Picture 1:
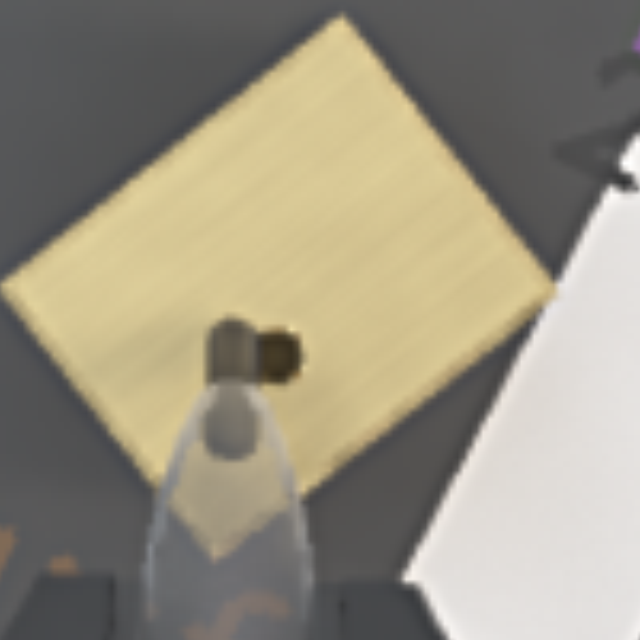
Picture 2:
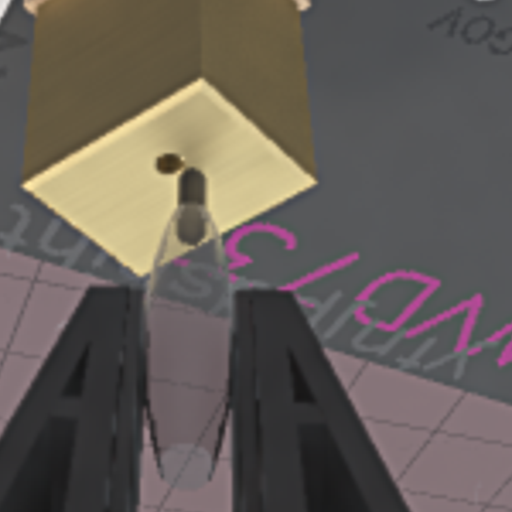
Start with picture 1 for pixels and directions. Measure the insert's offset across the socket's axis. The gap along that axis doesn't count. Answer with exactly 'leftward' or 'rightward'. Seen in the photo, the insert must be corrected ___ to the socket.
rightward
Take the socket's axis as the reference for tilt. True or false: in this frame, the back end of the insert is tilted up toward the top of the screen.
False
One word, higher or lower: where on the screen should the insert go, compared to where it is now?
lower
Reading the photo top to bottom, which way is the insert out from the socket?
Toward the top
